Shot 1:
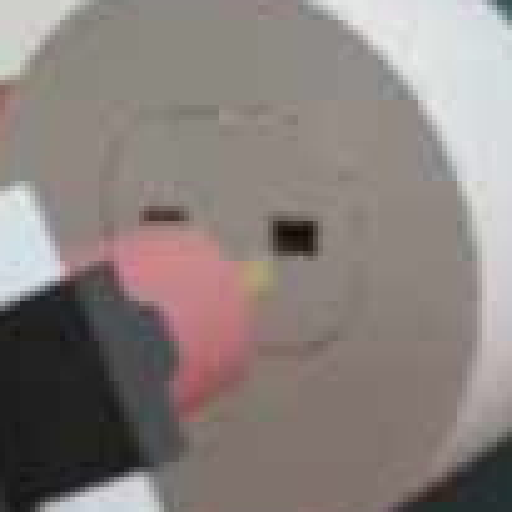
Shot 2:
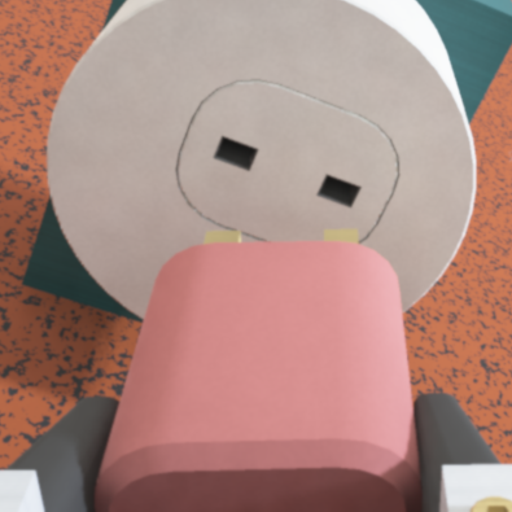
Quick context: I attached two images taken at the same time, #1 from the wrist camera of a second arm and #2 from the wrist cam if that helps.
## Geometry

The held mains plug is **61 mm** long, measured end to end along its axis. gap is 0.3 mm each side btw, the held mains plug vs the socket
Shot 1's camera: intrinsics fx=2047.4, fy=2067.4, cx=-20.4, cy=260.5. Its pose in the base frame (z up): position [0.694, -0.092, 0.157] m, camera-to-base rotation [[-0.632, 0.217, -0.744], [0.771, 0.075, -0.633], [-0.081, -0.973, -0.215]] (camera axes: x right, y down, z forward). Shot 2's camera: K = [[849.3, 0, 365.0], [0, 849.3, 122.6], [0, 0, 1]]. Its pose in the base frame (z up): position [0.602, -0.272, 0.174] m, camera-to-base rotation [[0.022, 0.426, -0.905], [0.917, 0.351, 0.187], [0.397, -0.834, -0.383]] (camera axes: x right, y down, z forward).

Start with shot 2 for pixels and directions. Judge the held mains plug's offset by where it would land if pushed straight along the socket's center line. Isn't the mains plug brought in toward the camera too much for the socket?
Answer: No
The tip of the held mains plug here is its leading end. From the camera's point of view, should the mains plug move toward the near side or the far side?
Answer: Toward the near side.
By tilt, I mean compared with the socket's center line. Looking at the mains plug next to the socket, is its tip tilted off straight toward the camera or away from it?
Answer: Its tip is tilted off toward the camera.
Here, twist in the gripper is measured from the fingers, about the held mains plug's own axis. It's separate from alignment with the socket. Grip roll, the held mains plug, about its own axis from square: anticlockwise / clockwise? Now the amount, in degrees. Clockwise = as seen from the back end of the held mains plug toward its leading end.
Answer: 0°
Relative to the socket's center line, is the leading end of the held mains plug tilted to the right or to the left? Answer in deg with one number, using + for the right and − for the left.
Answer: -1
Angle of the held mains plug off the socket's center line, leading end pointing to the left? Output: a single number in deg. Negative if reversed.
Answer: +1
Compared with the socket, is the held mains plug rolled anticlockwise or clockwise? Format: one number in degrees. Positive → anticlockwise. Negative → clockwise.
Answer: +23
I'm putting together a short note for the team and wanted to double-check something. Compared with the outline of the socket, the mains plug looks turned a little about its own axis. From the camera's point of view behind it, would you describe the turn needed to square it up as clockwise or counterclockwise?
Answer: Clockwise
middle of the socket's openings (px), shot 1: (227, 231)
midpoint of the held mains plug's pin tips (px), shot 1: (193, 297)
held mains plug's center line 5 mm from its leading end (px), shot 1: (173, 307)
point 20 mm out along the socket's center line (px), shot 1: (148, 262)
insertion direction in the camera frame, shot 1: [0.63, -0.22, 0.74]
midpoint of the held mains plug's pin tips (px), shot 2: (282, 237)
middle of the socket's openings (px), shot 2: (288, 172)
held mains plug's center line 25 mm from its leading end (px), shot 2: (275, 326)
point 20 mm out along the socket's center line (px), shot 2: (281, 226)
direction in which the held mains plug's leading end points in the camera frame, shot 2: [-0.04, -0.46, 0.89]
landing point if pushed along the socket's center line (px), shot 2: (287, 202)
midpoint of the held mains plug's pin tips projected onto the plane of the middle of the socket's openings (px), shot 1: (243, 276)
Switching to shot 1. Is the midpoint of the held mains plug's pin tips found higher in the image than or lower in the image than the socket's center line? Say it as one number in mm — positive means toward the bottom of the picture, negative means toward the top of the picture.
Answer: +6.8
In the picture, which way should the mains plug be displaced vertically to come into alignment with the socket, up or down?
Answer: Up
